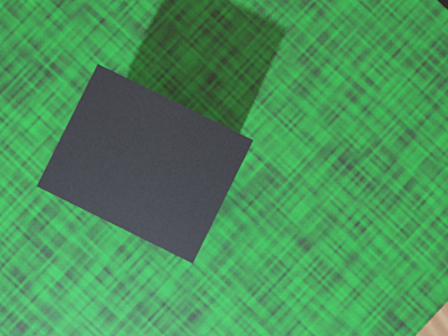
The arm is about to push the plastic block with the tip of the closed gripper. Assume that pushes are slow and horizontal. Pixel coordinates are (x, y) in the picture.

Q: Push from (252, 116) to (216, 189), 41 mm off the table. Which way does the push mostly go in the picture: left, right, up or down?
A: down

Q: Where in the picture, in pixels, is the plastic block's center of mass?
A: (153, 168)

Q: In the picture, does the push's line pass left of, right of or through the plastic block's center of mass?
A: Right of it

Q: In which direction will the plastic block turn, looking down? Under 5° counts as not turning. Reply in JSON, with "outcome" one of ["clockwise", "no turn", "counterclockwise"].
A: {"outcome": "clockwise"}
